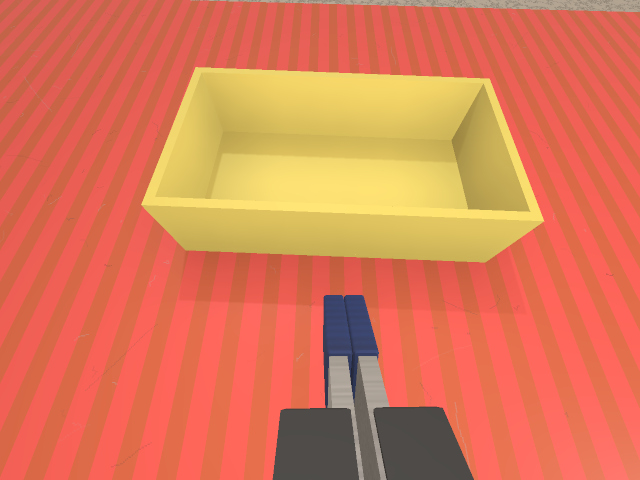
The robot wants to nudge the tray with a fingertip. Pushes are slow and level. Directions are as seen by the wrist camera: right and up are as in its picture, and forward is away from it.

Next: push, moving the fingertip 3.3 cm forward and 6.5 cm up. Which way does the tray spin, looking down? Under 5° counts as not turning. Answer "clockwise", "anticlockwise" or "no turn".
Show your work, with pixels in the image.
The push goes from [342, 321] to [337, 165].
In the image, it goes mostly up.
The center of mass is at [338, 171]. Projected to the push's height, it's at [339, 156].
The push's line passes through the center of mass.
Pushing up, through the center of mass, slides it with almost no turn.
Answer: no turn

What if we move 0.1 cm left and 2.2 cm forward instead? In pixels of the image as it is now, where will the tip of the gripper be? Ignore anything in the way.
[336, 306]
